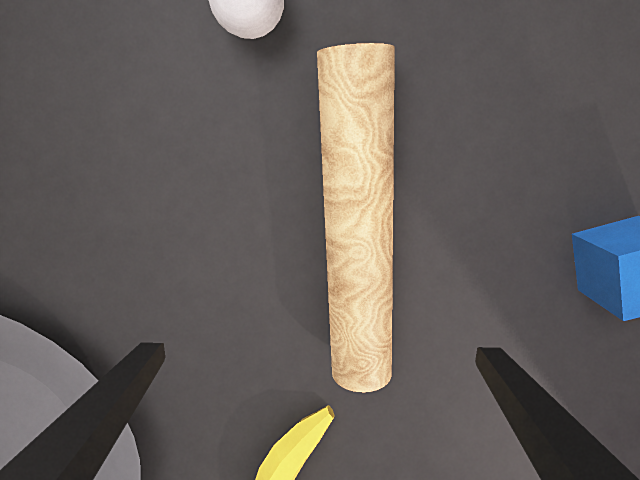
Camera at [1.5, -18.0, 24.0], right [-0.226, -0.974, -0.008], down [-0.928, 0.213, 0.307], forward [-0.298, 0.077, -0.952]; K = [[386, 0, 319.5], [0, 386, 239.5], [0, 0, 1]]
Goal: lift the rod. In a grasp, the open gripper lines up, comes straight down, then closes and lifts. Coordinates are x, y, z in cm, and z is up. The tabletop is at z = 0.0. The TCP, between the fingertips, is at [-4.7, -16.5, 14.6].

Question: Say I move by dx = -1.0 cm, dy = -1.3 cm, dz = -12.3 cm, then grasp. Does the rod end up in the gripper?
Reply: Yes.

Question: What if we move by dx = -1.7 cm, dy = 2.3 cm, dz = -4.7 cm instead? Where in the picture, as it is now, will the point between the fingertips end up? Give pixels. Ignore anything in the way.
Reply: [276, 330]

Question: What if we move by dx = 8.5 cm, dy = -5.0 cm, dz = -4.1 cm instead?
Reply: [416, 10]

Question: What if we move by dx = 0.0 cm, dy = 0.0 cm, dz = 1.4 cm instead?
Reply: [319, 384]

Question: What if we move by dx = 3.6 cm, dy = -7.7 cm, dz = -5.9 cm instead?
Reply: [494, 146]

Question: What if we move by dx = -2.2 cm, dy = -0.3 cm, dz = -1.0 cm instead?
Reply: [345, 388]

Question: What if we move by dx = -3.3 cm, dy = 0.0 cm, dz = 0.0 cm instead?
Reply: [344, 443]

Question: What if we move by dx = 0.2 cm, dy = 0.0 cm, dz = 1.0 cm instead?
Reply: [318, 368]

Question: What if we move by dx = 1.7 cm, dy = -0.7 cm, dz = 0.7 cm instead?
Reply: [332, 306]
